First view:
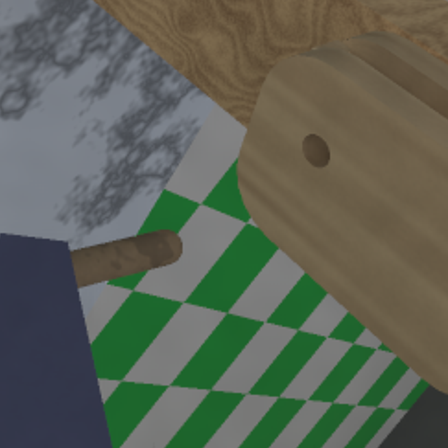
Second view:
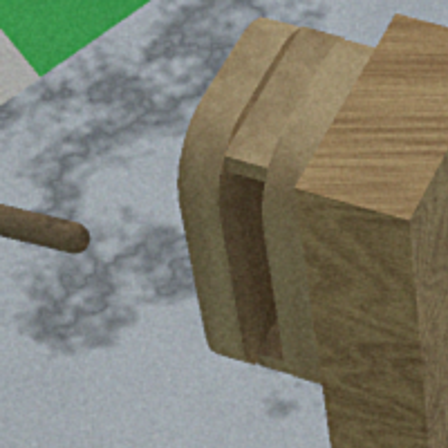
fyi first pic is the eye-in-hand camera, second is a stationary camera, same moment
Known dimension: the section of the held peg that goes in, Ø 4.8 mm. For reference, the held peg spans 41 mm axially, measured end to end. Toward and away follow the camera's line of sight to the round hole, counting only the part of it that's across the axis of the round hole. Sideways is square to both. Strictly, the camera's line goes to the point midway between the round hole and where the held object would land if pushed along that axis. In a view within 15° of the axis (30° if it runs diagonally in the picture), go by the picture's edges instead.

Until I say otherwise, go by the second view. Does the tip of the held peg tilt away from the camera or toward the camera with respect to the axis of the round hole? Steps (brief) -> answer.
Tip at (87,241)
10 mm back along its center line: (29,227)
If it were straight, that would be at (26,223)
The difference has a component of 3.8 px away from the camera
At about 2.93 px/mm, that's 3.8 / 2.93 = 1.3 mm
Its tail end leans asin(1.3 / 10) = 7° that way, so its tip points toward the camera
=> Toward

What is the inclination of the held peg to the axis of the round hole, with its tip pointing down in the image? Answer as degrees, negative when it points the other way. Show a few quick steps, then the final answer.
Tip at (87,241)
10 mm back along its center line: (29,227)
If it were straight, that would be at (26,223)
The difference has a component of 2.5 px down in the image
At about 6.68 px/mm, that's 2.5 / 6.68 = 0.4 mm
Its tail end leans asin(0.4 / 10) = 2° that way, so its tip points up in the image
=> -2

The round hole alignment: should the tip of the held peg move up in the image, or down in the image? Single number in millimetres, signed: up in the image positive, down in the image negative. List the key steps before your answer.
Tip at (87,241), round hole at (258,232)
Gap along the axis ≈ 23.6 mm
Pushed straight in, it lands at (233,283)
Its miss has a component of 56.0 px down in the image
Scale that way ≈ 6.74 px/mm
Offset = 56.0 / 6.74 = 8.3 mm
=> 8.3

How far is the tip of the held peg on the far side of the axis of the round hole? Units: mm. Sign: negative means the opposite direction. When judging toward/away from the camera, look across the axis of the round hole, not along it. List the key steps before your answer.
The second view: tip at (87,241), round hole at (258,232)
The first view: tip at (178,243), round hole at (315,151)
Let g be the gap along the axis, d the offset away from the second view's camera, and s the offset downward in the second view
s ≈ 8.3 mm
In the second view it looks 23.8 mm out along the axis: 0.94 g - 0.34 d = 23.8
In the first view it looks 4.6 mm across the axis (down is positive): -1.0 d - 0.03 s = 4.6
Solving: g = 23.6 mm, d = -4.8 mm
=> -4.8

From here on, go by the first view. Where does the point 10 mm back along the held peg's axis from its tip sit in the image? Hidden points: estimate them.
(119,258)

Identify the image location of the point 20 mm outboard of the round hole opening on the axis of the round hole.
(220,190)

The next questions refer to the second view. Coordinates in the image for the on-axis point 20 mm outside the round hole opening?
(136,197)

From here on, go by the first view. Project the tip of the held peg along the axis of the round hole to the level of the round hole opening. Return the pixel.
(291,194)

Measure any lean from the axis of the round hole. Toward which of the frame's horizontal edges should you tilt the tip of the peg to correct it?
Toward the top edge

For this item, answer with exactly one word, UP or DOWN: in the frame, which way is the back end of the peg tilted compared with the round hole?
UP
